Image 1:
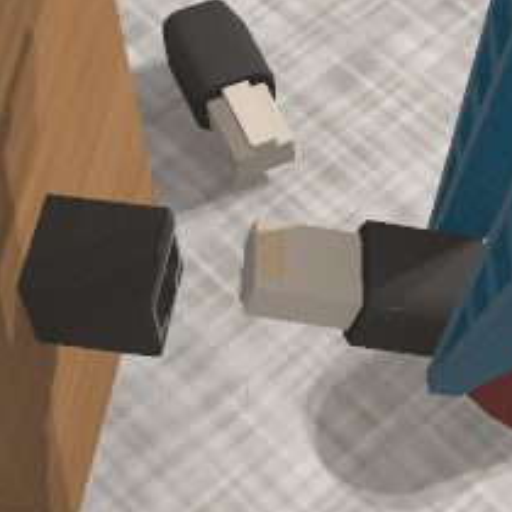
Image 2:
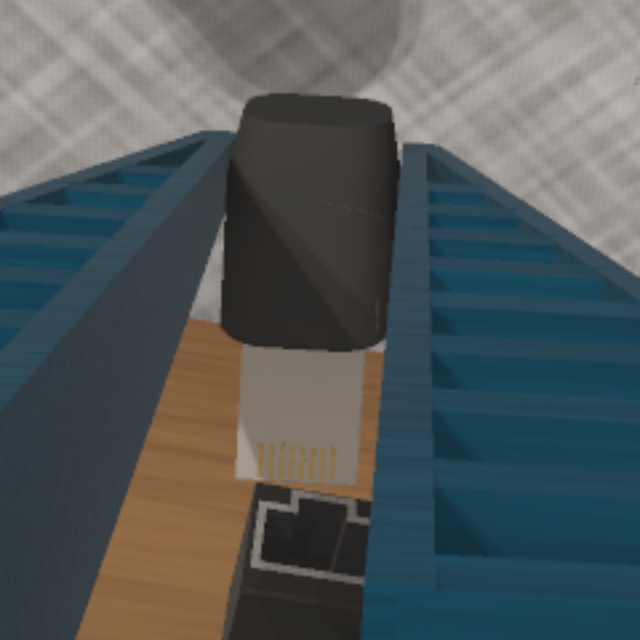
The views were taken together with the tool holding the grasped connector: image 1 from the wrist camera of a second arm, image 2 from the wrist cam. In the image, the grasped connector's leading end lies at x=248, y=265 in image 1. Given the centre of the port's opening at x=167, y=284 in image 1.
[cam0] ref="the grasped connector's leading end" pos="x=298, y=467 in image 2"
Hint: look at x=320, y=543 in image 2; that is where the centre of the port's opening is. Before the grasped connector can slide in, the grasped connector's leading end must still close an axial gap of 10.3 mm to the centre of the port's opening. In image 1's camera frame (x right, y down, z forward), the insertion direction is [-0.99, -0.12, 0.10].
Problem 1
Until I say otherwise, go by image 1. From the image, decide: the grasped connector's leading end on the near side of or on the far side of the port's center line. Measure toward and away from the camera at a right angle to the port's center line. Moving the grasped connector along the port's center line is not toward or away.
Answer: Far side
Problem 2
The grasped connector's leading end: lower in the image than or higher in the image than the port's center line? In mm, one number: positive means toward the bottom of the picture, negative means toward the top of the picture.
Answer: -4
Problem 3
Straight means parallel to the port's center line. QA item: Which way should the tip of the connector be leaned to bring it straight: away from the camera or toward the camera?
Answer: The tip should be leaned 20° away from the camera.
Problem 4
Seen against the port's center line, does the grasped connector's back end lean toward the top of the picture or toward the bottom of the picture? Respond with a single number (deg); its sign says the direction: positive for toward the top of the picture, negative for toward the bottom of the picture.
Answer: -2
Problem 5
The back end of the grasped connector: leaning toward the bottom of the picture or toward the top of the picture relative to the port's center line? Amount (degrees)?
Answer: 2° down
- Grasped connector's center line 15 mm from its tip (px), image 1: x=355, y=282
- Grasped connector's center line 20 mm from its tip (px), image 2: x=309, y=274
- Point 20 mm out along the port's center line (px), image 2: x=360, y=398
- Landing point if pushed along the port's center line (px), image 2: x=279, y=540
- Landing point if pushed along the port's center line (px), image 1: x=173, y=256
